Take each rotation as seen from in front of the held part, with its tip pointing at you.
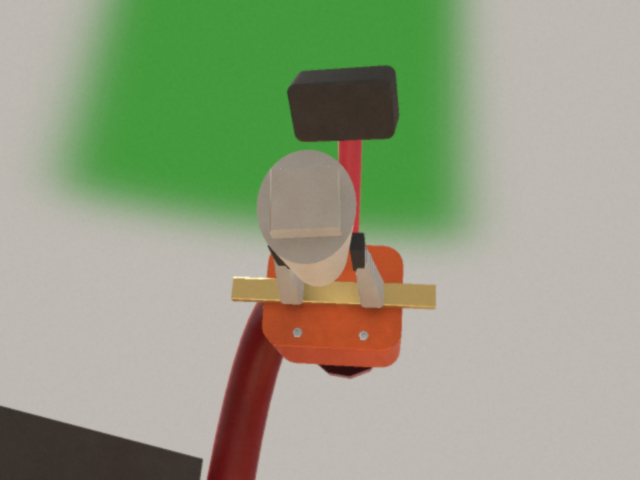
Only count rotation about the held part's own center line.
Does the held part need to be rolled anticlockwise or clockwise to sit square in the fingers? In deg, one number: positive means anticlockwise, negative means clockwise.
-5

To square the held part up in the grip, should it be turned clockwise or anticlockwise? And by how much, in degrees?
5° clockwise
